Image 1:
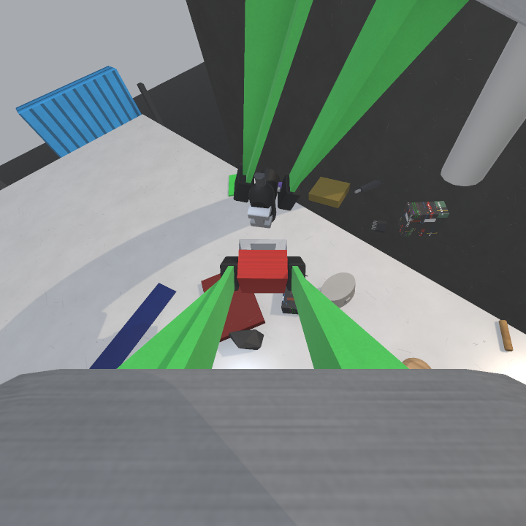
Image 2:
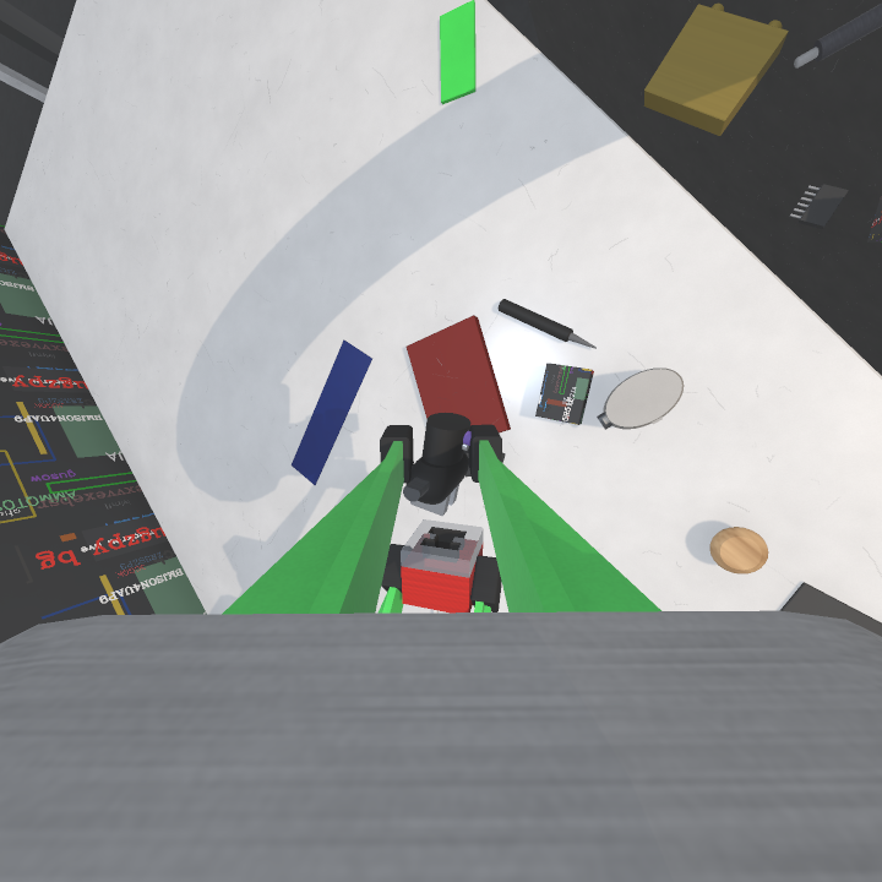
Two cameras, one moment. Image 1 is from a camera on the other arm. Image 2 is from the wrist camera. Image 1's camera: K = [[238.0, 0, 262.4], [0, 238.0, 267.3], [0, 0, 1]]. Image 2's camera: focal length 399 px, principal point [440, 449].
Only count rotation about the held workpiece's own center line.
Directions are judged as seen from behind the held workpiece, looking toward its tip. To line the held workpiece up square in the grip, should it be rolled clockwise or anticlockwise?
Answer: anticlockwise
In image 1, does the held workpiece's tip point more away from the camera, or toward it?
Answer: toward
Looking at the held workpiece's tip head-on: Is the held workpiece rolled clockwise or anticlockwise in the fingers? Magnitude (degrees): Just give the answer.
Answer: 23° anticlockwise
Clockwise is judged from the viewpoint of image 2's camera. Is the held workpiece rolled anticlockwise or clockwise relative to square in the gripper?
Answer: clockwise
